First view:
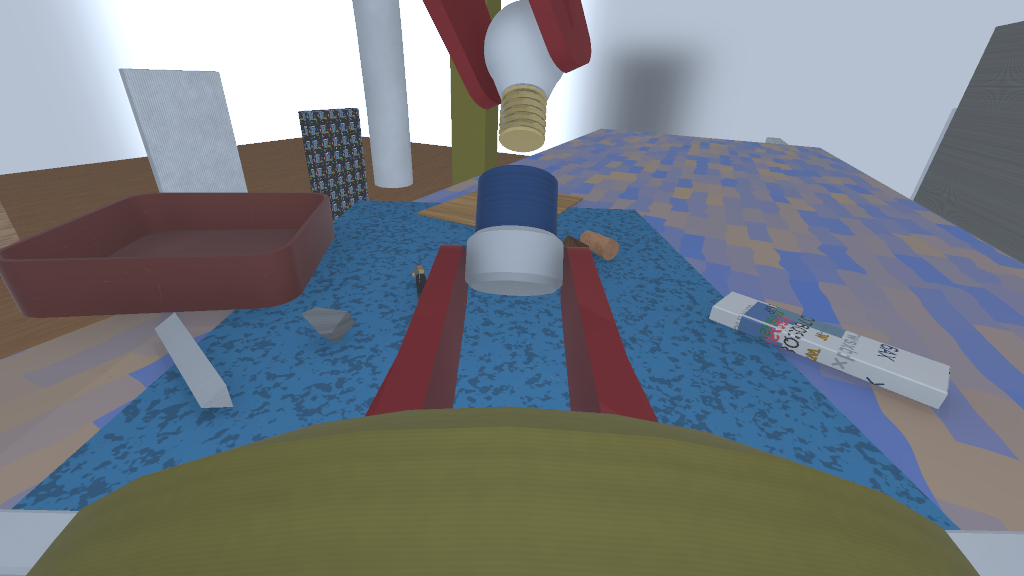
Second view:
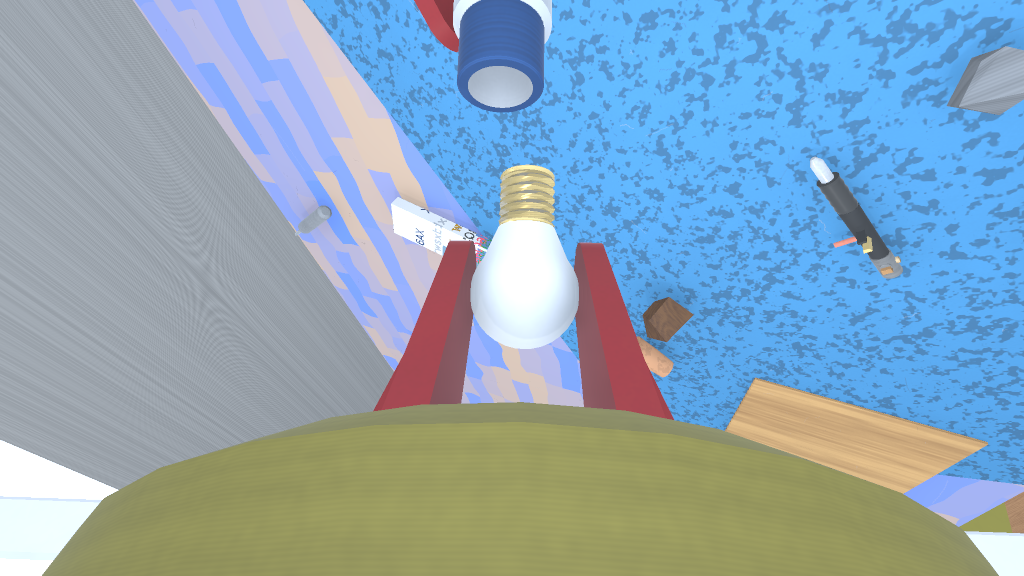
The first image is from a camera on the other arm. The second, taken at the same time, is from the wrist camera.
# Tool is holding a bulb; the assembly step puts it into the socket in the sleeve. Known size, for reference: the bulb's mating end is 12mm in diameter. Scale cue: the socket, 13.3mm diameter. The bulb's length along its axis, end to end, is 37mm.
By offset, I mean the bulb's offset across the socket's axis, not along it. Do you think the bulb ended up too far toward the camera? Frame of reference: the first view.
No
